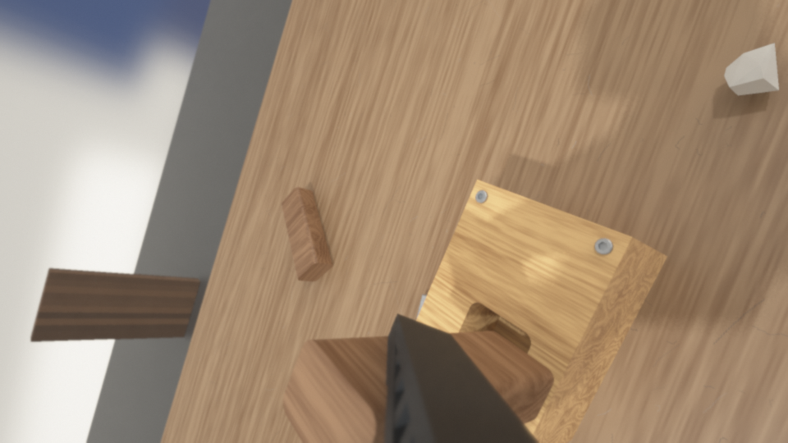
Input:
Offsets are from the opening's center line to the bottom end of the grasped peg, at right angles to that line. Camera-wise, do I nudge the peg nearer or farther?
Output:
farther
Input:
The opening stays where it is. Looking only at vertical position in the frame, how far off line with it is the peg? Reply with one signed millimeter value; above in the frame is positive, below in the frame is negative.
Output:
-10.9 mm
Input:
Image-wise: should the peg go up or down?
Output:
Up
